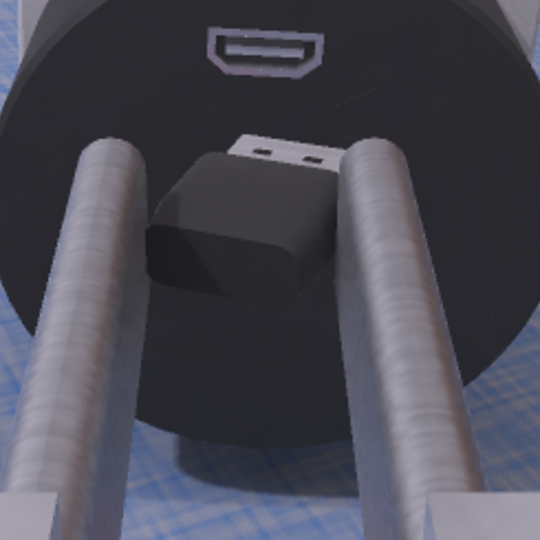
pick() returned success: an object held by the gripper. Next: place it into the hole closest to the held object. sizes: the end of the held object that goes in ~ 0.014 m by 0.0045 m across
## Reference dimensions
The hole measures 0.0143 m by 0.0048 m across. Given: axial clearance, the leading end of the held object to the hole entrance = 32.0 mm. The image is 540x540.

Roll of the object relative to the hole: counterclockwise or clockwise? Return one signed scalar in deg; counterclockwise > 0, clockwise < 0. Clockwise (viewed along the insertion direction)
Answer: 4
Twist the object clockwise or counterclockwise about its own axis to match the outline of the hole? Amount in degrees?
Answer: 4 deg clockwise
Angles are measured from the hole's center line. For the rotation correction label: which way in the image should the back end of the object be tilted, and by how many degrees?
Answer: Right, 20°
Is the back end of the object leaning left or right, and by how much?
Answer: Left, 20°
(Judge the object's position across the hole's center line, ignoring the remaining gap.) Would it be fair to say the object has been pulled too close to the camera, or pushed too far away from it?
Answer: pushed
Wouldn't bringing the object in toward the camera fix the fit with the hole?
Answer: Yes
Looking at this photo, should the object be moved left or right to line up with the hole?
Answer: It should be moved left.
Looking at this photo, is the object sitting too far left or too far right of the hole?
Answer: It's sitting too far right.
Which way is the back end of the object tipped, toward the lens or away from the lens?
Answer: Toward the lens
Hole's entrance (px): [264, 53]
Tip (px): [298, 158]
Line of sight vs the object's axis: 30 deg
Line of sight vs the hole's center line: 22 deg
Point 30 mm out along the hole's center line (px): [268, 147]
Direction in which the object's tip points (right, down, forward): [0.34, -0.41, 0.84]
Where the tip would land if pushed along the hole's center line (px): [289, 56]
